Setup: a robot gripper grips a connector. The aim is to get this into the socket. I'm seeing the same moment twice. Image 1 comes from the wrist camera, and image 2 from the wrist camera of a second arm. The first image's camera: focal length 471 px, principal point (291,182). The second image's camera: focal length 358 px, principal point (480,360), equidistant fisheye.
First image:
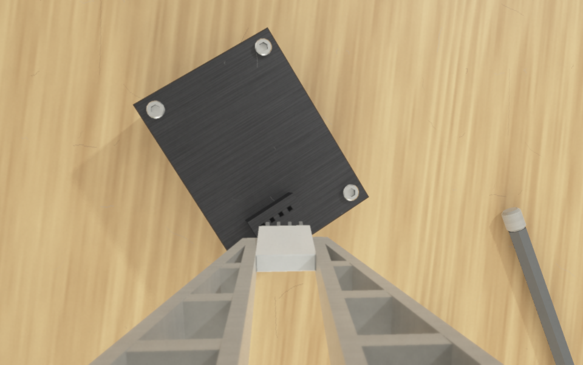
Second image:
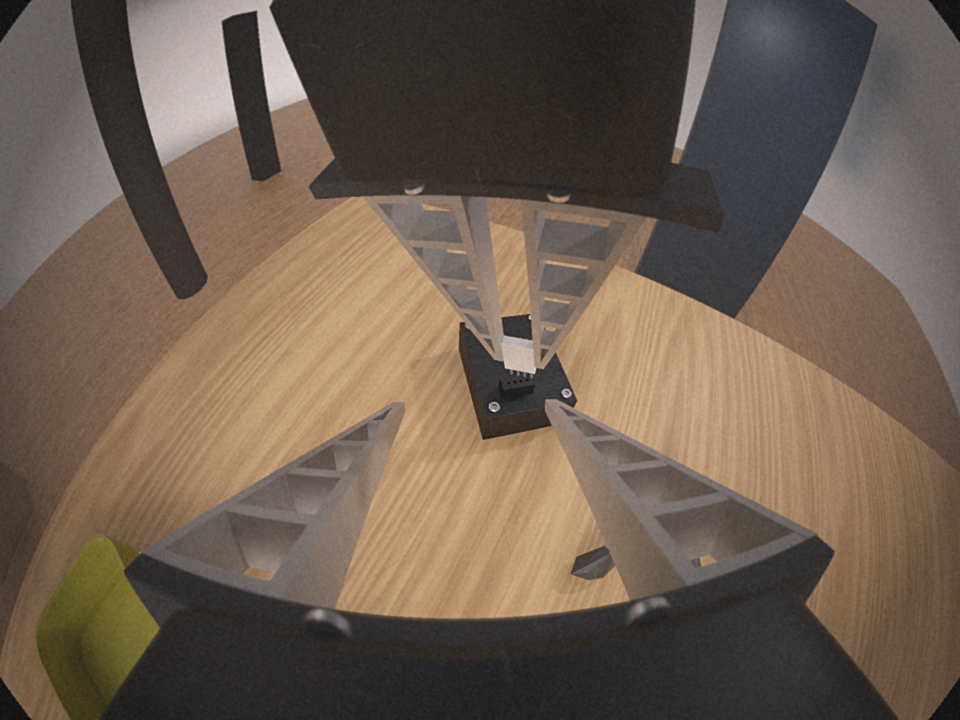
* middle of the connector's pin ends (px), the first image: (284,223)
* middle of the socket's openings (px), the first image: (276,217)
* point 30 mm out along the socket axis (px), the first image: (294,225)
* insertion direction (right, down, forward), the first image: [-0.19, 0.00, 0.98]
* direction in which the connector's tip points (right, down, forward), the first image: [-0.03, -0.22, 0.98]
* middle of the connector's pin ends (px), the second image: (521,375)
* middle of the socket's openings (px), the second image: (517,381)
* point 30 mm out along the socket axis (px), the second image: (527,345)
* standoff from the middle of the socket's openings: 8.0 mm
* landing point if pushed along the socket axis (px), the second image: (519,383)
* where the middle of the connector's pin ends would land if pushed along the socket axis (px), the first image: (280,221)
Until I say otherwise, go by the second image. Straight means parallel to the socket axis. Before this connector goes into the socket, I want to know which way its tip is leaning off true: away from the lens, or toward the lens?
Away from the lens
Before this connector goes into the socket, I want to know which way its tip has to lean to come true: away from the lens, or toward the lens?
Toward the lens
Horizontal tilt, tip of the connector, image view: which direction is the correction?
Left
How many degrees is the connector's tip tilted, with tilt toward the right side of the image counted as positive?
9°
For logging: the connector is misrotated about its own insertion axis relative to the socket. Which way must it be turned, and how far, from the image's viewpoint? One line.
counterclockwise 30 degrees
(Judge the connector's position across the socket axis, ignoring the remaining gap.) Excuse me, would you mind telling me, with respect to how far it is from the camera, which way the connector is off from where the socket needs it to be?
Too near the camera
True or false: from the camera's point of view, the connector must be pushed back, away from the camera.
True
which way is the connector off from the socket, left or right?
right
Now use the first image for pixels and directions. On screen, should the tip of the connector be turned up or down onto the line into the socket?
down
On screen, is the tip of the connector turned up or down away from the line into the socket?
up
